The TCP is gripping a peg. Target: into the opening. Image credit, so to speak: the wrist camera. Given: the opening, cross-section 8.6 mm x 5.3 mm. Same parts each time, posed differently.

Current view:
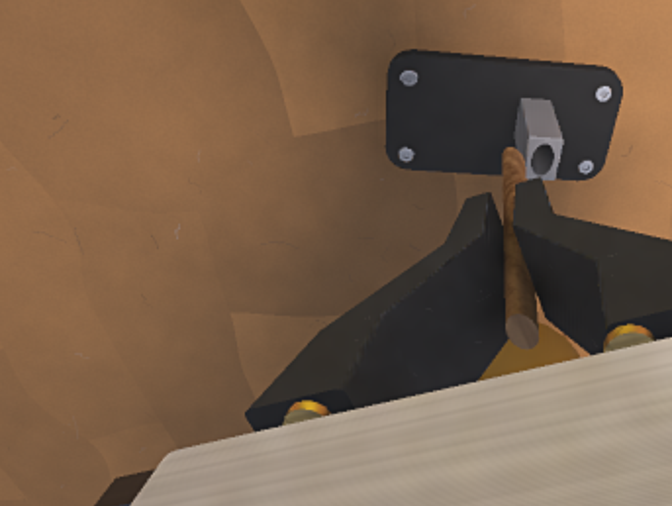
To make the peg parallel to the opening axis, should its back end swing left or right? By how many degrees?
Right, 4 degrees

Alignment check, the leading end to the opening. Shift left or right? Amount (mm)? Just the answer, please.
Right, 7 mm

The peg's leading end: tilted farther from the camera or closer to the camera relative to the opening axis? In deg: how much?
Farther, 2 degrees

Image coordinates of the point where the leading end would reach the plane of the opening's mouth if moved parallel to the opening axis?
(513, 161)

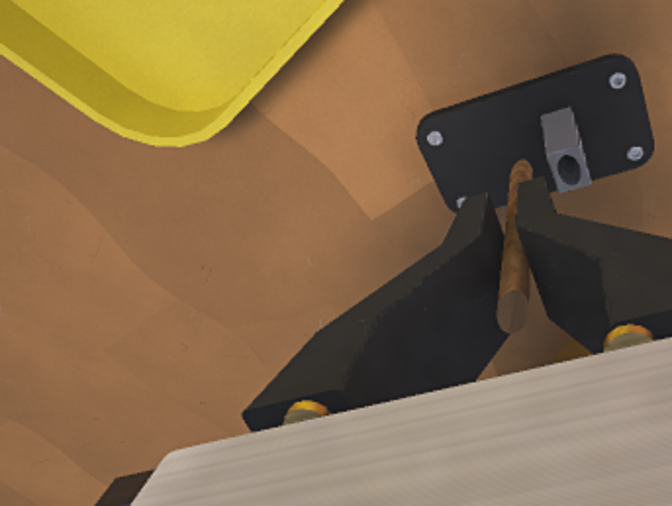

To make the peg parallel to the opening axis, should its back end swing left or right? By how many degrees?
Right, 2 degrees

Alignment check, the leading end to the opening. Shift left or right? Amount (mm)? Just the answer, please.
Right, 11 mm

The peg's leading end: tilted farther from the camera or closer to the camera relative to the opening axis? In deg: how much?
Farther, 9 degrees

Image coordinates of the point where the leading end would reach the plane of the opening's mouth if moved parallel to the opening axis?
(521, 174)

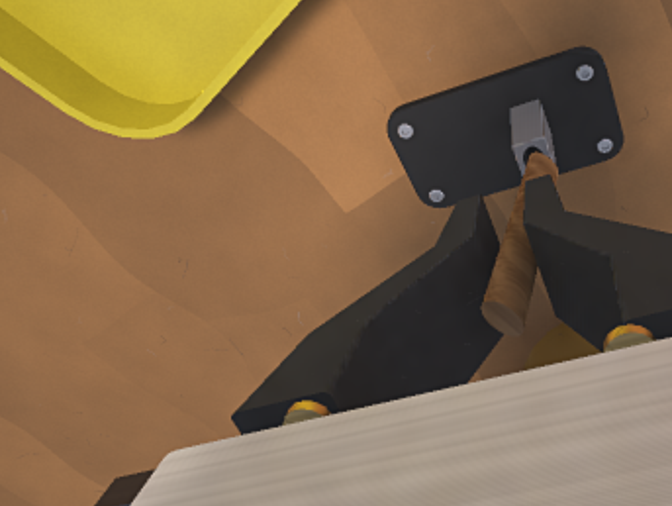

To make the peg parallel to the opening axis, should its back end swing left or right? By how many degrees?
Right, 10 degrees

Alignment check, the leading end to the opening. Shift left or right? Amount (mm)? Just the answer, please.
Left, 2 mm

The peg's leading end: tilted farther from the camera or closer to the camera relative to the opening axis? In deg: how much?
Farther, 5 degrees

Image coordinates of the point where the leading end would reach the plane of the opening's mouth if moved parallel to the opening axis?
(542, 159)

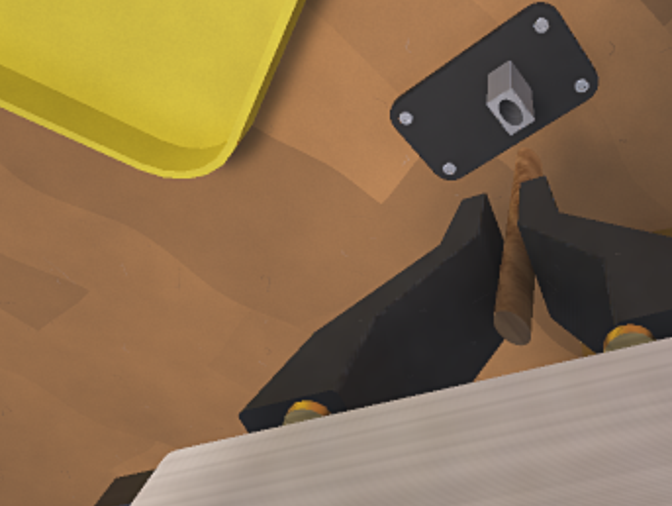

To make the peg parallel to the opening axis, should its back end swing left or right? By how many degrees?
Right, 5 degrees

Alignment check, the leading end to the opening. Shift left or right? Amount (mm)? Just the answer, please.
Left, 4 mm

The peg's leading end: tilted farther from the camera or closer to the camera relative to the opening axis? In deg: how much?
Farther, 1 degree

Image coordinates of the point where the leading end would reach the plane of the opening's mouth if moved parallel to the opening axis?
(525, 113)

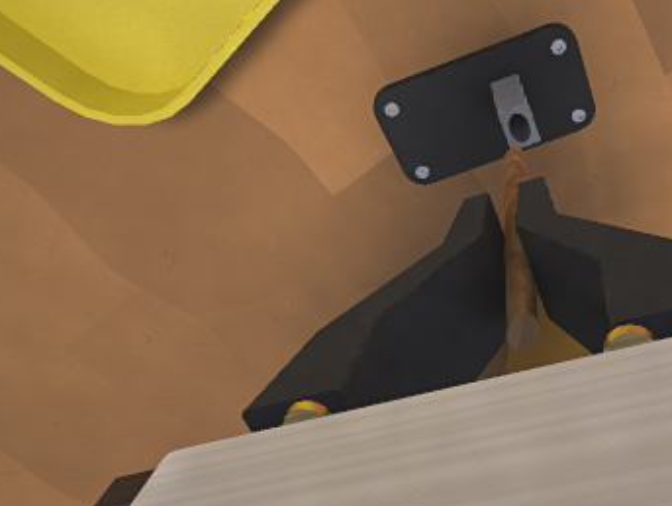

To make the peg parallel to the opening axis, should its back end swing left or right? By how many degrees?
Right, 6 degrees

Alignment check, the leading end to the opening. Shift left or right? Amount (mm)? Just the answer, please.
Right, 4 mm

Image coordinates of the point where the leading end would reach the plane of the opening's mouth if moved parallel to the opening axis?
(505, 129)

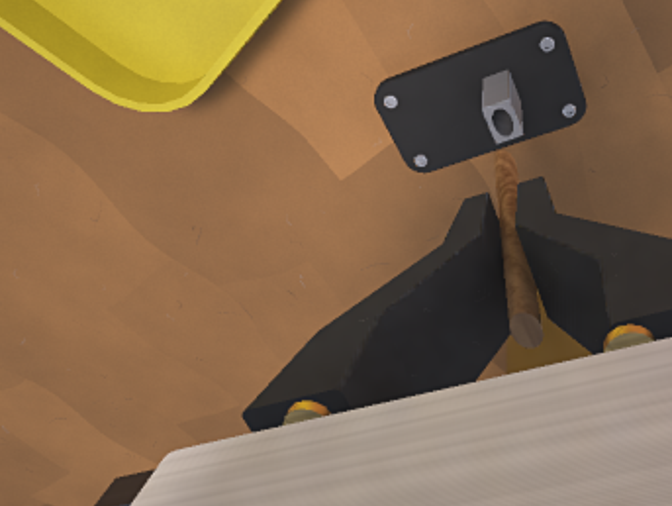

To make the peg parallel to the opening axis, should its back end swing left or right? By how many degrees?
Left, 3 degrees

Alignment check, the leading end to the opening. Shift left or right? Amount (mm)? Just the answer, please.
0 mm

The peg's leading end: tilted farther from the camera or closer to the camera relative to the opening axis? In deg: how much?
Farther, 1 degree

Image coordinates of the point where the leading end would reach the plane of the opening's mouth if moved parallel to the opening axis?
(503, 116)
